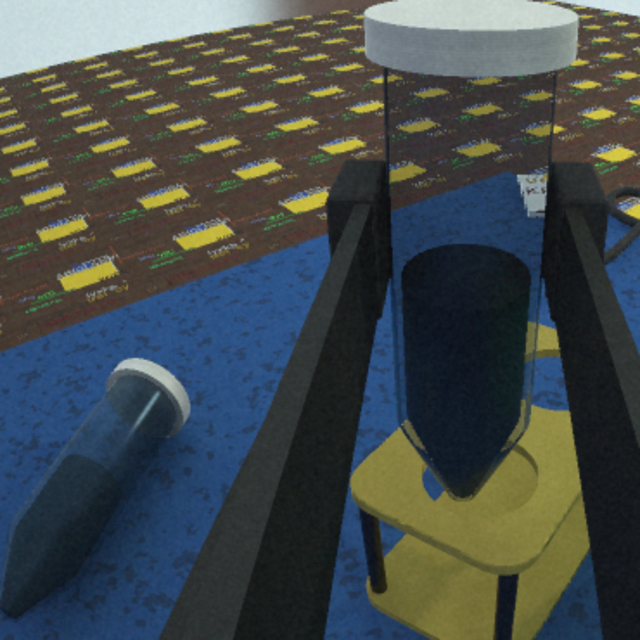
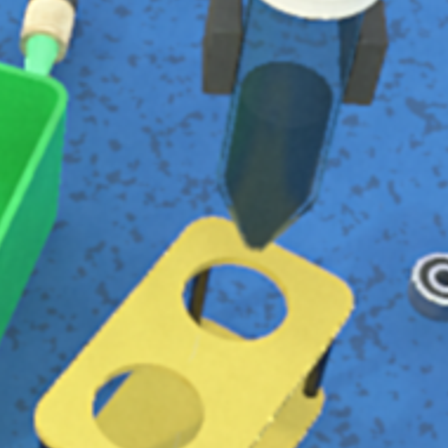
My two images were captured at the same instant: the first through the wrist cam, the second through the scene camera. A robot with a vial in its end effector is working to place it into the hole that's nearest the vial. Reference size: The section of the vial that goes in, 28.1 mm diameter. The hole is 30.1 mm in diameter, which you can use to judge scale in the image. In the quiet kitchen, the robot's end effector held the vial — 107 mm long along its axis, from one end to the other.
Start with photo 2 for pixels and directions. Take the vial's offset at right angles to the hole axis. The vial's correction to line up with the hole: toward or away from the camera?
Toward
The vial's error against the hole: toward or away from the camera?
Away
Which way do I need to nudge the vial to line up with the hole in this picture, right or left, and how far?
Left, 1.9 mm
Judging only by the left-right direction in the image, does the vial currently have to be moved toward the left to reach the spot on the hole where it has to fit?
Yes
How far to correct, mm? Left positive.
1.9 mm
